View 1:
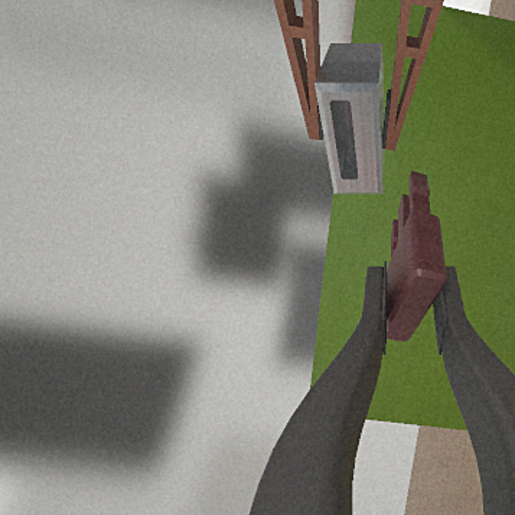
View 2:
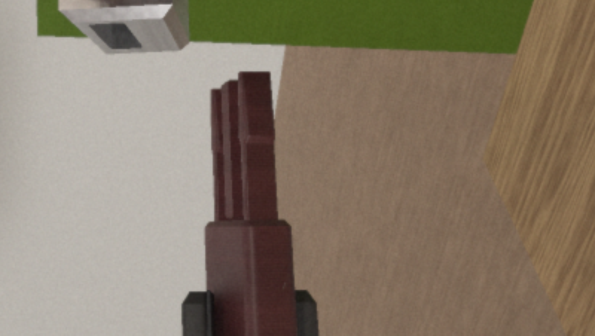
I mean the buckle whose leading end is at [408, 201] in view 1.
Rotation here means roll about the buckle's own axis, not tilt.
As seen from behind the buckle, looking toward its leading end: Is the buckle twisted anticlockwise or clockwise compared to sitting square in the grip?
clockwise
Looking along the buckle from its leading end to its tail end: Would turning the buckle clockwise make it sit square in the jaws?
yes
